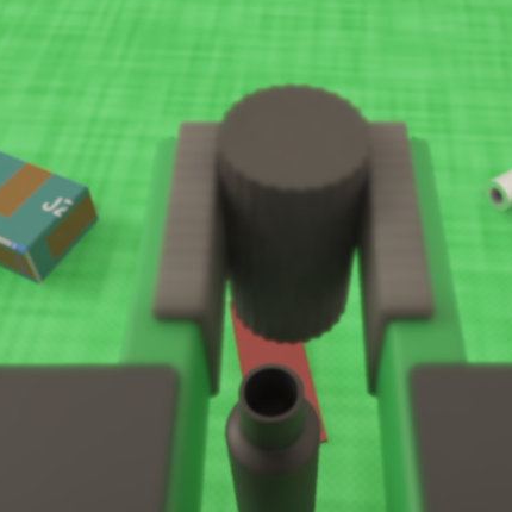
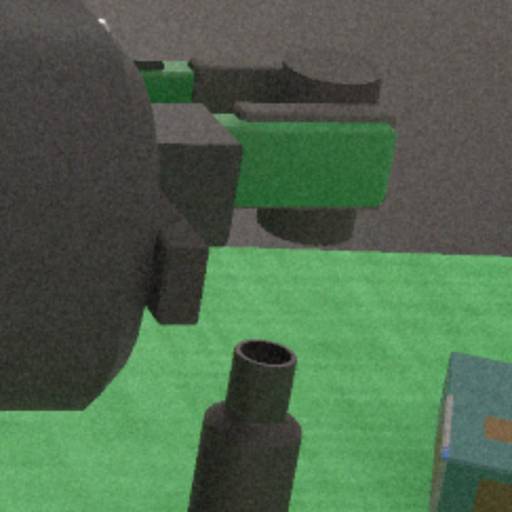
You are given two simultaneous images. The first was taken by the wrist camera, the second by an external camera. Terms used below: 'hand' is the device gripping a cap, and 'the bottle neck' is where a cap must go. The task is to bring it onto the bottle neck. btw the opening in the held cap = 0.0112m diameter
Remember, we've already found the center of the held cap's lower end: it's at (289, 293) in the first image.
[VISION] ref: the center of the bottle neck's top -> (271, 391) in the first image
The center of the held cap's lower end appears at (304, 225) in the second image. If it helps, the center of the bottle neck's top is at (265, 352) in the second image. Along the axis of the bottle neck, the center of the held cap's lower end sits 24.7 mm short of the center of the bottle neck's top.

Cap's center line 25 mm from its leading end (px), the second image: (330, 83)
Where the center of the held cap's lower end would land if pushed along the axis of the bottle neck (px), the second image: (279, 360)
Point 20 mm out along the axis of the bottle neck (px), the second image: (285, 244)

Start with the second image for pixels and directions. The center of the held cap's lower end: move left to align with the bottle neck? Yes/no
Yes

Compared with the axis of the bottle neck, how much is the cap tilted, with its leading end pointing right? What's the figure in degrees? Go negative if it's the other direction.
0

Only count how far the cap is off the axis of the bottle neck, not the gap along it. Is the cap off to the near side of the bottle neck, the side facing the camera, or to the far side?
near

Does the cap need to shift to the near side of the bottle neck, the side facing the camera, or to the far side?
far
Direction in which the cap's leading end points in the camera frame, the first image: [-0.03, 0.62, 0.79]
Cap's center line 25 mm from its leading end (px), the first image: (294, 154)

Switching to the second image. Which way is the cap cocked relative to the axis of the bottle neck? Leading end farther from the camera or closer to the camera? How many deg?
Farther, 1°
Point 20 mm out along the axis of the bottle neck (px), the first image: (267, 321)
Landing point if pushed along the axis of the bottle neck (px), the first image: (289, 384)
